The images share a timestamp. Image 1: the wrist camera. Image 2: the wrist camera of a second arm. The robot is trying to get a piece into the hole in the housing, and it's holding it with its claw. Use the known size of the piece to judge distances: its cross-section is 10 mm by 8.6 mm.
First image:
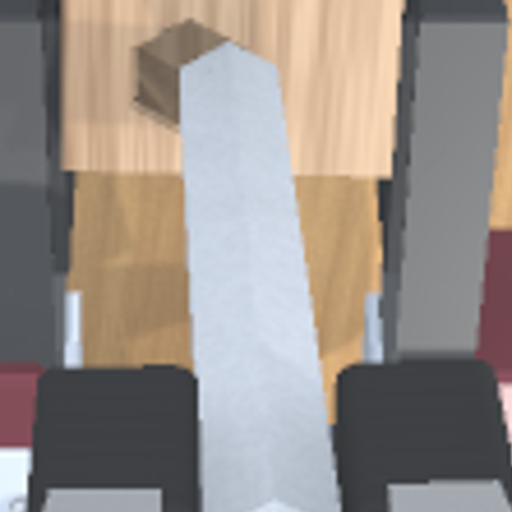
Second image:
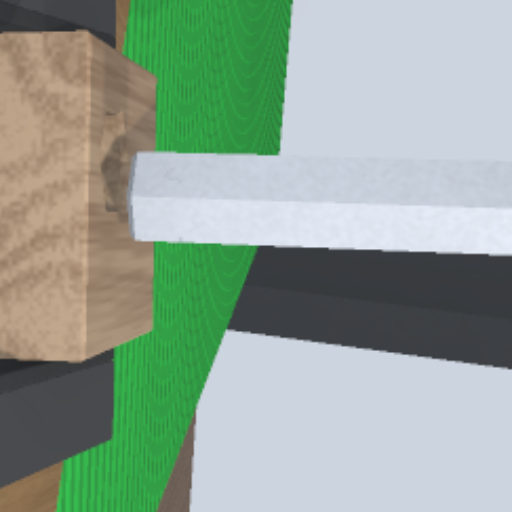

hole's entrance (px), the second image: (114, 159)
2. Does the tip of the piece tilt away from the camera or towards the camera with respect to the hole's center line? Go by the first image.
away
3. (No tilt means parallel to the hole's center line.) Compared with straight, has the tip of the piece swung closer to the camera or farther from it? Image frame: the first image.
farther
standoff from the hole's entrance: 2.2 mm
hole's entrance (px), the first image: (187, 78)
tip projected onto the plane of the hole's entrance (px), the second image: (113, 195)
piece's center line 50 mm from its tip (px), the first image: (256, 384)
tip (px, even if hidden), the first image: (228, 90)
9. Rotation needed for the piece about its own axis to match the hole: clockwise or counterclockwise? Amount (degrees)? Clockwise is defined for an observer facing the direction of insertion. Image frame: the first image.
clockwise, 2 deg
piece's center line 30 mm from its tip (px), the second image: (446, 205)
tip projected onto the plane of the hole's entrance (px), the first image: (227, 79)
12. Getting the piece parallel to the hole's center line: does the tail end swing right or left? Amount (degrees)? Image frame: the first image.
left, 1 deg
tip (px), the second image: (135, 195)
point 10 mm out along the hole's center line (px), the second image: (214, 159)
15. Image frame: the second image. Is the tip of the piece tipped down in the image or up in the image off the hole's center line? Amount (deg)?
up, 1 deg
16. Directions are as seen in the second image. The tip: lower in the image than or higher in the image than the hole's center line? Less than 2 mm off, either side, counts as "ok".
lower
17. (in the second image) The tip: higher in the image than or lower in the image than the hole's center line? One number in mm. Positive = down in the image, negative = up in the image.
3.6
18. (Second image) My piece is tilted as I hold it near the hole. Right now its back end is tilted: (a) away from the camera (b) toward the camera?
a
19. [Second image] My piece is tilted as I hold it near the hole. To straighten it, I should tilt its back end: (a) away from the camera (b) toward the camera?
b
